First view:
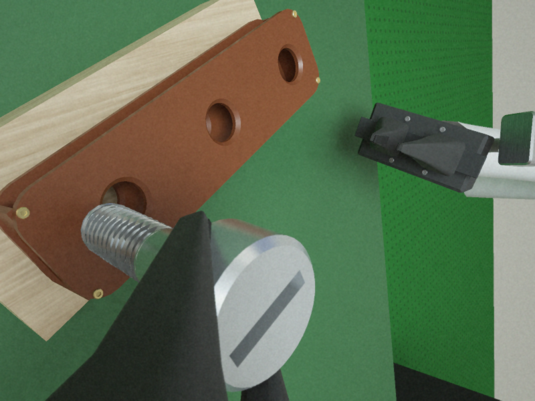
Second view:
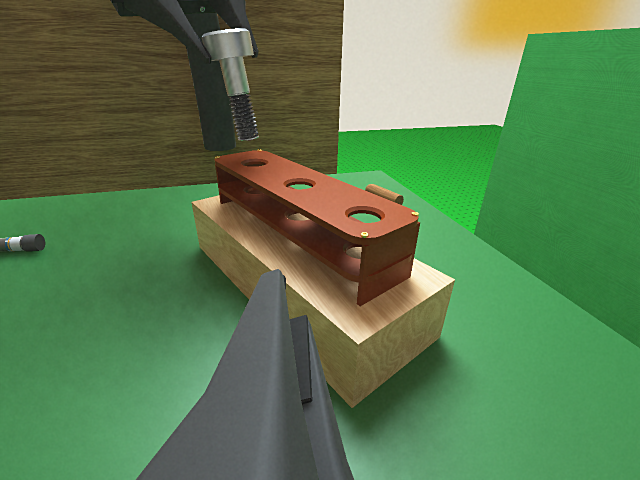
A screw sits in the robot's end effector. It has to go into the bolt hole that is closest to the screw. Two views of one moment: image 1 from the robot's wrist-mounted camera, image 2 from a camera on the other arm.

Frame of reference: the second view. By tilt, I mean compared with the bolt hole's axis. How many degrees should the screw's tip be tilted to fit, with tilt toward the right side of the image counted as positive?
-8°
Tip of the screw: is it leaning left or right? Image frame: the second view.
Right.
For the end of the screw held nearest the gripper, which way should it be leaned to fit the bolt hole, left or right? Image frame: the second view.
right
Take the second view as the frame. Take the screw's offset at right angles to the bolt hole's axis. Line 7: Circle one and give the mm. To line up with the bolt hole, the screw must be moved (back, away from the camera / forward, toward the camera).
Forward, toward the camera, 18 mm
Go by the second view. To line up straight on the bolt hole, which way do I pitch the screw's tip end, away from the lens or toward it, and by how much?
Away from the lens, 2°
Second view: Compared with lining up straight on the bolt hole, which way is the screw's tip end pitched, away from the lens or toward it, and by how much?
Toward the lens, 2°
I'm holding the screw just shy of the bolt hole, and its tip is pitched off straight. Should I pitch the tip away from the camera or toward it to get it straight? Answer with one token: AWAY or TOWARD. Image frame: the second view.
AWAY
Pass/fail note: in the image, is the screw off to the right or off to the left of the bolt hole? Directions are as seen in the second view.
Off to the left
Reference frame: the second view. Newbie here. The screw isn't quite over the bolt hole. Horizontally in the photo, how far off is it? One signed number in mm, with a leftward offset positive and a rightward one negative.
+3 mm
